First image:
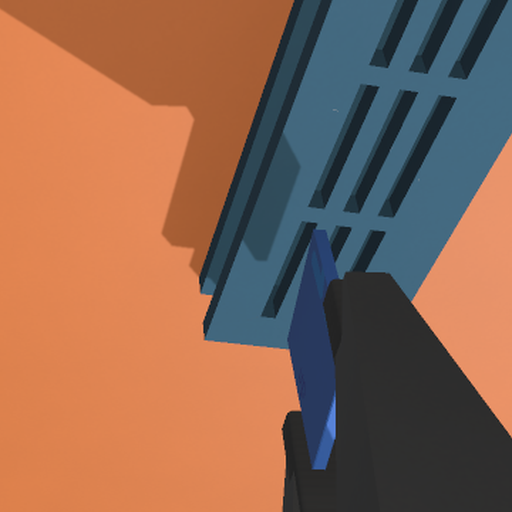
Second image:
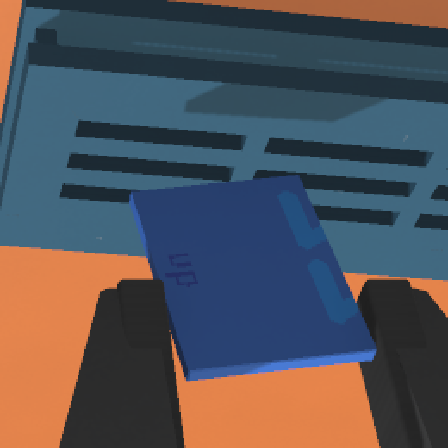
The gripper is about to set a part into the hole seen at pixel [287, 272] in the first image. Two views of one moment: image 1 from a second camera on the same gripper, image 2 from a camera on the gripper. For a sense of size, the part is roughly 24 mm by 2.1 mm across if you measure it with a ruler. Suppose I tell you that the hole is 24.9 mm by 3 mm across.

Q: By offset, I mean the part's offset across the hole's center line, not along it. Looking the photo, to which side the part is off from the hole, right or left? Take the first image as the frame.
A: Right

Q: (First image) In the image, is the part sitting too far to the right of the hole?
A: Yes

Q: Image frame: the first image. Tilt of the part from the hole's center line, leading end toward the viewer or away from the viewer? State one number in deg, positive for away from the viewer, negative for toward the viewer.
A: 8

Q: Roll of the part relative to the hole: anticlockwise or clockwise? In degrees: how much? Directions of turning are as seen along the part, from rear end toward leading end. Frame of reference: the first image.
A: 7° anticlockwise

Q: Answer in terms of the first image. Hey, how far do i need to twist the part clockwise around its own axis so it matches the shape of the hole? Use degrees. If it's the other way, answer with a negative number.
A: 7

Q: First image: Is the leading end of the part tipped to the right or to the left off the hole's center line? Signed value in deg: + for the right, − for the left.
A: -2

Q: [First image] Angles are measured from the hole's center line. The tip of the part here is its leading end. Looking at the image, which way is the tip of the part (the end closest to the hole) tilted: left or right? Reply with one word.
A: left

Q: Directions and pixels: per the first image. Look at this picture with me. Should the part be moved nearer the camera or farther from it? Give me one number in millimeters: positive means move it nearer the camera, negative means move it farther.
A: -5.9 mm

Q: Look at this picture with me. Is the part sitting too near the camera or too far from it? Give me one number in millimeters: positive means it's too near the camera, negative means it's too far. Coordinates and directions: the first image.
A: +5.9 mm
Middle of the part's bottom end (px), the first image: (305, 286)
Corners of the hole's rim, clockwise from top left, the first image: (301, 221), (318, 223), (275, 318), (260, 316)
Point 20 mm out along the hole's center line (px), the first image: (301, 354)
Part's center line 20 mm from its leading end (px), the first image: (322, 363)
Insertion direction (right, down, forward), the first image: [0.00, -0.79, 0.62]
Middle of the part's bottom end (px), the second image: (213, 187)
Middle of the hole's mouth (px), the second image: (161, 135)
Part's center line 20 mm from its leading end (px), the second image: (254, 294)
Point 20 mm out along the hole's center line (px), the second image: (175, 237)
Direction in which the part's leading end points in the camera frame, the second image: [-0.14, -0.77, 0.62]
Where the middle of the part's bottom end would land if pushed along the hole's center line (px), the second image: (205, 139)
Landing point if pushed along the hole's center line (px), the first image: (298, 246)
